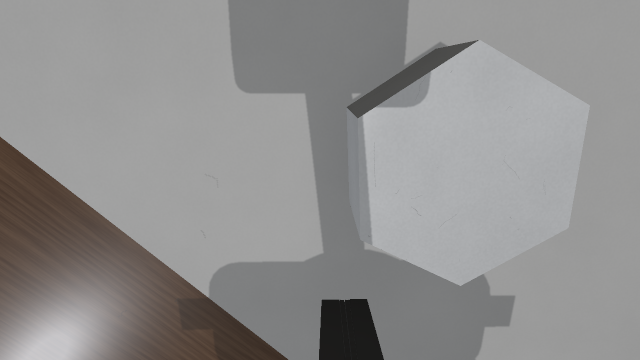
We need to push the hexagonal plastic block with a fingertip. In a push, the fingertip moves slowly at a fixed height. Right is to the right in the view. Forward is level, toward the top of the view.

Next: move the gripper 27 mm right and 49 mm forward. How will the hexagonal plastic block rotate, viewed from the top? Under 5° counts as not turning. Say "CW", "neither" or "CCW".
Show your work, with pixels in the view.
The push goes from [343, 320] to [435, 184].
In the view, it goes mostly up.
The center of mass is at [447, 162]. Projected to the push's height, it's at [452, 165].
The push's line passes through the center of mass.
Pushing up, through the center of mass, slides it with almost no turn.
Answer: neither

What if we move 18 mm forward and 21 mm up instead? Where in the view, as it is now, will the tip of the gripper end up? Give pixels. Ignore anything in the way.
[351, 318]

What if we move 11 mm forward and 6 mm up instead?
[346, 305]
